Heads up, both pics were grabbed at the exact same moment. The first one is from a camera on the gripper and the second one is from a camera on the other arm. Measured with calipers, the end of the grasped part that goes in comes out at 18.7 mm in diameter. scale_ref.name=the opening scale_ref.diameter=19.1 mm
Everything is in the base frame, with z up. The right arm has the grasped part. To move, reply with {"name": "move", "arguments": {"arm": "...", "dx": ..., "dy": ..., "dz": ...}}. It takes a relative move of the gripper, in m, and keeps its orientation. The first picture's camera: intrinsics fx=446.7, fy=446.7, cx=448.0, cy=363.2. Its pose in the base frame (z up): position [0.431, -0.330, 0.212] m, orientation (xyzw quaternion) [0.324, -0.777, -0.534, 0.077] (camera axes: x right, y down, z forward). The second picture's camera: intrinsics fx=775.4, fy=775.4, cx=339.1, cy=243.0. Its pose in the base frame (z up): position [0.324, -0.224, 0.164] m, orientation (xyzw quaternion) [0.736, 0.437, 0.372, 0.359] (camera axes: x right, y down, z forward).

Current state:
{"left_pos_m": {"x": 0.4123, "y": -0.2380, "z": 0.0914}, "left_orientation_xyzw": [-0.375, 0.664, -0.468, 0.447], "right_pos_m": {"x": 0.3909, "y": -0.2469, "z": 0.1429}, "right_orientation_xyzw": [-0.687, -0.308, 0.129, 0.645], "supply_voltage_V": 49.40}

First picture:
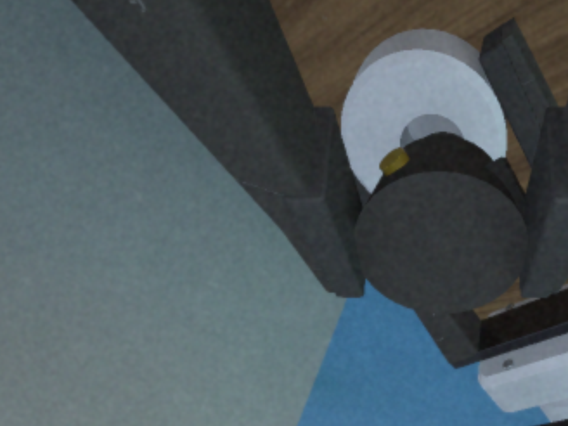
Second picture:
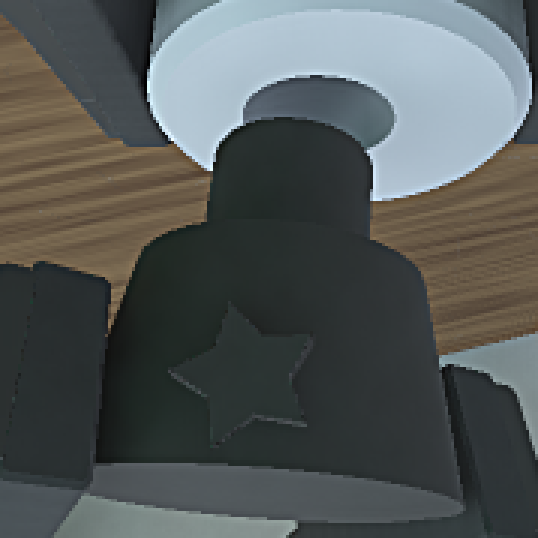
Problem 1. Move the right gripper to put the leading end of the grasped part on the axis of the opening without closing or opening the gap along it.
{"name": "move", "arguments": {"arm": "right", "dx": 0.0032, "dy": 0.0017, "dz": 0.0004}}
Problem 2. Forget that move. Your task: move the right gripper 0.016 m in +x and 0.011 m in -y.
{"name": "move", "arguments": {"arm": "right", "dx": 0.0160, "dy": -0.0110, "dz": 0.0000}}
